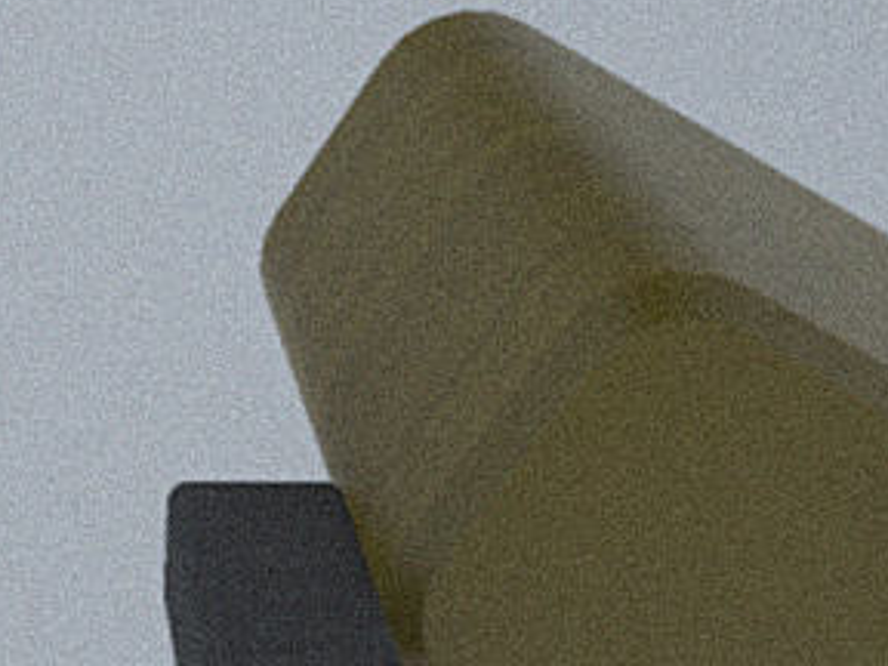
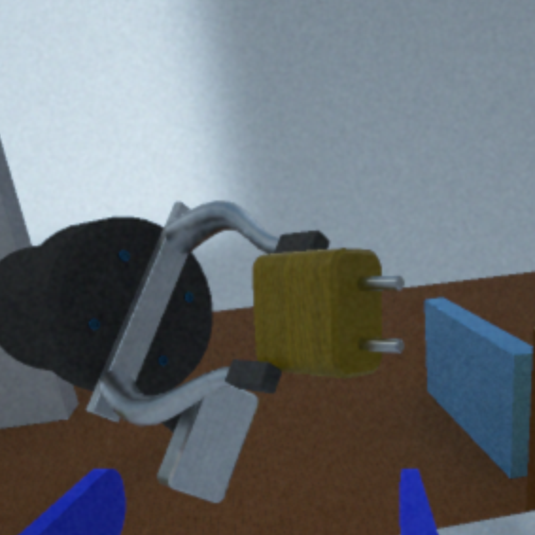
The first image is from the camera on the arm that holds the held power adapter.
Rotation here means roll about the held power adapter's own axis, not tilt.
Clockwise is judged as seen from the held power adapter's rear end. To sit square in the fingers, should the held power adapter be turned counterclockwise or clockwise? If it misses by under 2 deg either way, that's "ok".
Counterclockwise

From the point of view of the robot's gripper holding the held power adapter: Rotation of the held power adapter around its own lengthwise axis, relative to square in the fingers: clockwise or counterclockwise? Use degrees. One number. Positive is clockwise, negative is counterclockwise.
30.6

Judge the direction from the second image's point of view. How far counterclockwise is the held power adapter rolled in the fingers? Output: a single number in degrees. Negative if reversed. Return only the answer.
30.6
